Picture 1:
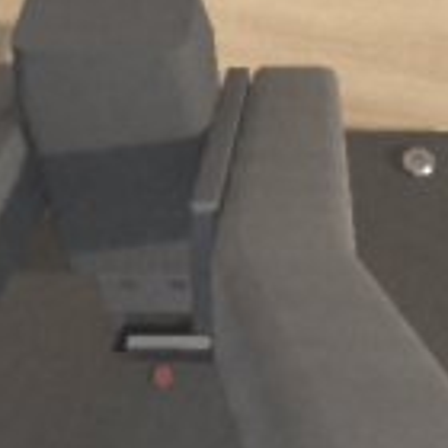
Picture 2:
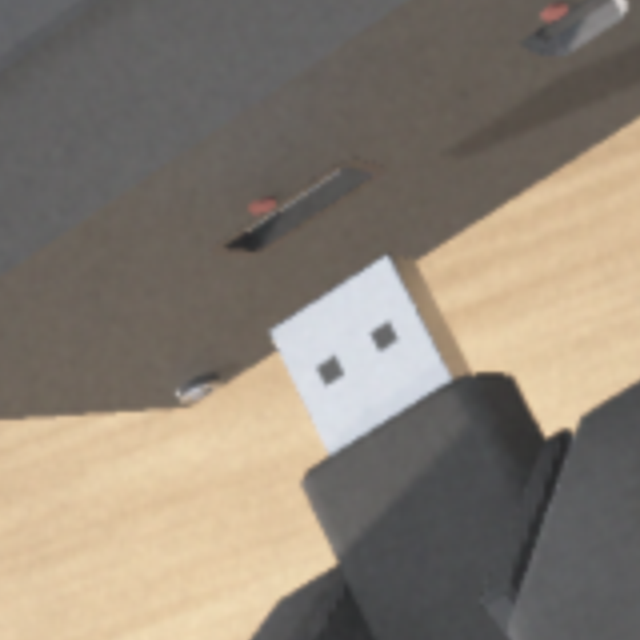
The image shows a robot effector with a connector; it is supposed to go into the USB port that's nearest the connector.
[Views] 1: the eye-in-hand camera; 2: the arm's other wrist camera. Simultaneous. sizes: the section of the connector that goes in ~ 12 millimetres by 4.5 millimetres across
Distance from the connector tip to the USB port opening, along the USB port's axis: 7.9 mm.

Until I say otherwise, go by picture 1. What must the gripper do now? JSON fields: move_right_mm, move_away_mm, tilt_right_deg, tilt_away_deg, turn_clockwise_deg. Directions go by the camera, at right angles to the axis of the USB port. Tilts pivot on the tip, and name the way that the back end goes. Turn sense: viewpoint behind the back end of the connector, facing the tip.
{"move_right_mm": 0.0, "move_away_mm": 0.0, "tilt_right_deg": 0, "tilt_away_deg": 0, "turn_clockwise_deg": 0}

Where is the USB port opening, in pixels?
[169, 330]

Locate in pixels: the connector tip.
[162, 293]

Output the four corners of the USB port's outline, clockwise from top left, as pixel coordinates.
[119, 308], [226, 310], [221, 353], [110, 351]

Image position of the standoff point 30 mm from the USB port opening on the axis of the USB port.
[138, 172]

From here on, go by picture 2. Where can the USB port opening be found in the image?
[300, 209]

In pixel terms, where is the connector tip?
[341, 292]

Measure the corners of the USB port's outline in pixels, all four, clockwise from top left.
[220, 247], [344, 165], [377, 173], [257, 251]

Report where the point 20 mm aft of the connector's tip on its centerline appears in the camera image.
[451, 512]

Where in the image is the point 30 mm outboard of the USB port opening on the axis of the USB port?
[463, 537]

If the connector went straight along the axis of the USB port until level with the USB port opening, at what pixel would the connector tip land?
[300, 209]

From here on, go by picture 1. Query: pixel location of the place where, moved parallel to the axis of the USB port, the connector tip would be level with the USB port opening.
[169, 330]
